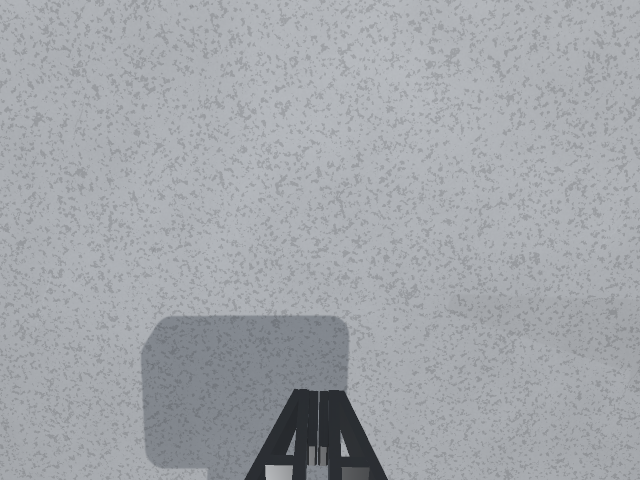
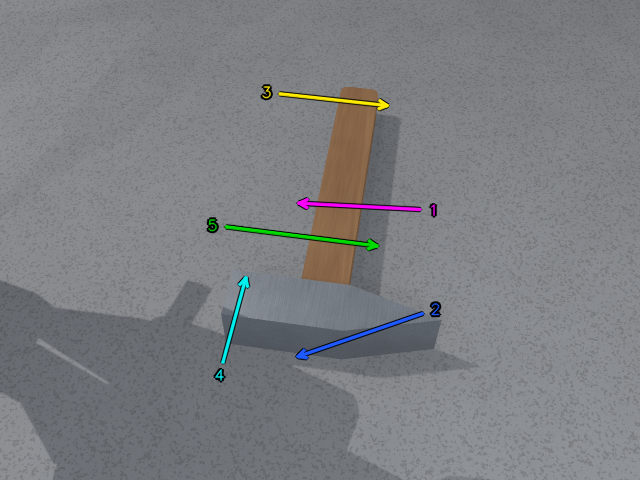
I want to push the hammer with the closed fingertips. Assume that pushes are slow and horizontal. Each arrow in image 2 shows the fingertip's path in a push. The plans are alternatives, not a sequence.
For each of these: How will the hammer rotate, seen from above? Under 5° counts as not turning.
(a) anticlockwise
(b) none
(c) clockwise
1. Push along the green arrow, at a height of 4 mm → c
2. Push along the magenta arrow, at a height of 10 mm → a
